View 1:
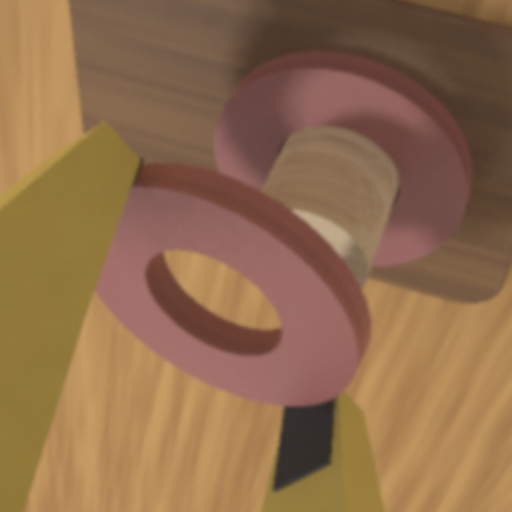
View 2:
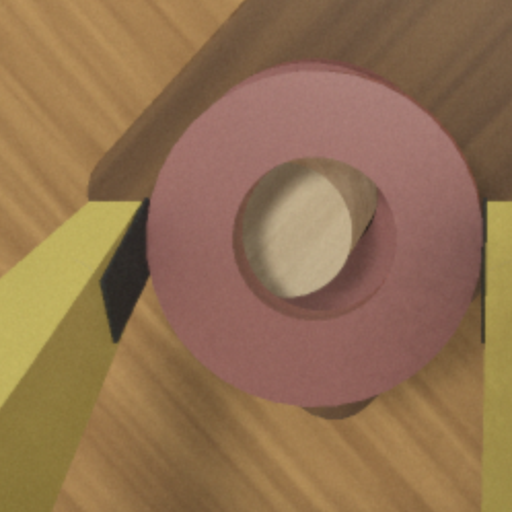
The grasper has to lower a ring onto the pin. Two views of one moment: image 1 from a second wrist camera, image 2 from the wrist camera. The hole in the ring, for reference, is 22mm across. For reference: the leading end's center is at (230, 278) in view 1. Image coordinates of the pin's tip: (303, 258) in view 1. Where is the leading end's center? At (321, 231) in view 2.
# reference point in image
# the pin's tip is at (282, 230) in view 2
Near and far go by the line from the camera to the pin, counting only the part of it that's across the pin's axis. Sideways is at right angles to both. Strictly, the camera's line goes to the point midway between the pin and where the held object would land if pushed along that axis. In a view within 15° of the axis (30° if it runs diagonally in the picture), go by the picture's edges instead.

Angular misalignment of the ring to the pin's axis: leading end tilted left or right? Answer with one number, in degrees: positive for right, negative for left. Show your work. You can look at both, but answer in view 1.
Leading end at (230, 278)
10 mm back along its center line: (195, 331)
If it were straight, that would be at (204, 332)
The difference has a component of 8.5 px left
At about 7.24 px/mm, that's 8.5 / 7.24 = 1.2 mm
Its rear end leans asin(1.2 / 10) = 7° that way, so its leading end points right
Answer: 7
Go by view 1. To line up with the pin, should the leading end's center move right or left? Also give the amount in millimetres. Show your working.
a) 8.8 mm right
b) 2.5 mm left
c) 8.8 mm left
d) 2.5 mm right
Leading end at (230, 278), pin at (303, 258)
Gap along the axis ≈ 10.5 mm
Pushed straight on, it lands at (254, 228)
Its miss has a component of 56.6 px left
Scale that way ≈ 6.44 px/mm
Offset = 56.6 / 6.44 = 8.8 mm
Answer: a
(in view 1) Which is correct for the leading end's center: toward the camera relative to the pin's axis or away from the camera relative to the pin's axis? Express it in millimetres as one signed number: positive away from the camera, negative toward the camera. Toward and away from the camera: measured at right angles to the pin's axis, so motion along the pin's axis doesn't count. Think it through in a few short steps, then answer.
View 1: leading end at (230, 278), pin at (303, 258)
View 2: leading end at (321, 231), pin at (282, 230)
Let g be the gap along the axis, d the offset away from view 1's camera, and s the offset to the right in view 1
s ≈ -8.8 mm
In view 1 it looks 6.7 mm out along the axis: 0.78 g + 0.63 d + 0.02 s = 6.7
In view 2 it looks 4.2 mm across the axis (right is positive): -0.96 d - 0.27 s = 4.2
Solving: g = 10.4 mm, d = -1.9 mm
Answer: -1.9
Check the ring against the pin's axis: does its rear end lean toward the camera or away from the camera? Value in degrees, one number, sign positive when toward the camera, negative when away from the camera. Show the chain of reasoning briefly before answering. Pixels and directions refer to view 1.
Leading end at (230, 278)
10 mm back along its center line: (195, 331)
If it were straight, that would be at (204, 332)
The difference has a component of 3.0 px away from the camera
At about 4.04 px/mm, that's 3.0 / 4.04 = 0.7 mm
Its rear end leans asin(0.7 / 10) = 4° that way, so its leading end points toward the camera
Answer: -4
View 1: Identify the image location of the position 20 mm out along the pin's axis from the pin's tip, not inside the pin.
(260, 362)
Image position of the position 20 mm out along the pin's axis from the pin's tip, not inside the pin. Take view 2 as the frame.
(241, 278)
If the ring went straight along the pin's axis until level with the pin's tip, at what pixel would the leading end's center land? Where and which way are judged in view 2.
(337, 209)
